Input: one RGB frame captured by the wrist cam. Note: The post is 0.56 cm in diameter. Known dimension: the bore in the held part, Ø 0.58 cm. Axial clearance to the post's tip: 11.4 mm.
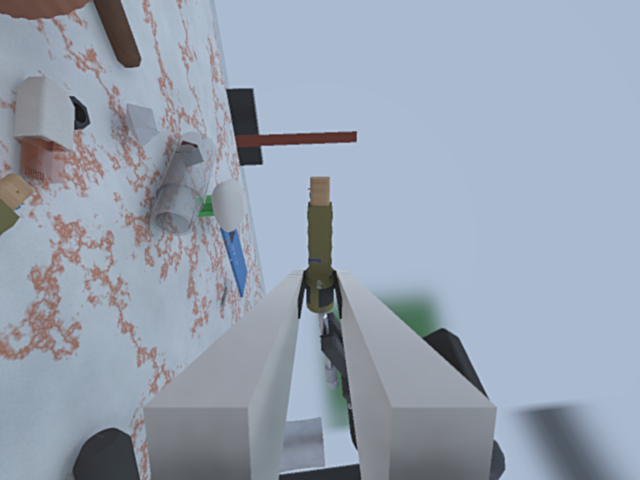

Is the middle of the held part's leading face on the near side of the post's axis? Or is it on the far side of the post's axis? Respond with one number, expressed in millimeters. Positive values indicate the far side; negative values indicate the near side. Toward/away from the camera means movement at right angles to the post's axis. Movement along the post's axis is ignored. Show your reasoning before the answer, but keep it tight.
Leading end at (320, 304), post at (322, 314)
Gap along the axis ≈ 11.4 mm
Pushed straight on, it lands at (321, 316)
Its miss has a component of 2.1 px to the near side
Scale that way ≈ 1.37 px/mm
Offset = 2.1 / 1.37 = 1.5 mm
So: -1.5

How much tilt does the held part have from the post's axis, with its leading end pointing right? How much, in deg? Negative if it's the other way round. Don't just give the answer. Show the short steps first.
Leading end at (320, 304)
50 mm back along its center line: (320, 224)
If it were straight, that would be at (308, 233)
The difference has a component of 12.8 px right
At about 2.12 px/mm, that's 12.8 / 2.12 = 6.0 mm
Its tail end leans asin(6.0 / 50) = 7° that way, so its leading end points left
So: -7

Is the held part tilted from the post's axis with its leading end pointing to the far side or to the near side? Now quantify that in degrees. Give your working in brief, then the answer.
Leading end at (320, 304)
50 mm back along its center line: (320, 224)
If it were straight, that would be at (308, 233)
The difference has a component of 8.6 px to the far side
At about 1.19 px/mm, that's 8.6 / 1.19 = 7.2 mm
Its tail end leans asin(7.2 / 50) = 8° that way, so its leading end points to the near side
So: 8° to the near side
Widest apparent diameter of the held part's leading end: 27 px
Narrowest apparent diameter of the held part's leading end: 19 px
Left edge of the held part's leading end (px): (306, 305)
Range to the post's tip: 16.5 cm
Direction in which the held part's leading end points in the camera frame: [0.00, 0.89, 0.46]
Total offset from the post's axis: 1.6 mm
